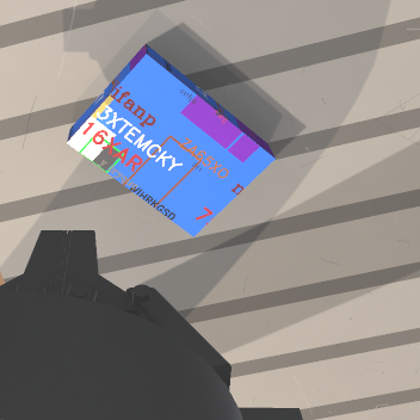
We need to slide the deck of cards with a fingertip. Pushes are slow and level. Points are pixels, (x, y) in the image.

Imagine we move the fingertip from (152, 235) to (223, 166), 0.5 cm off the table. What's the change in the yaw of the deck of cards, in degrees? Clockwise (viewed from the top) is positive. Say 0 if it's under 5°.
-45
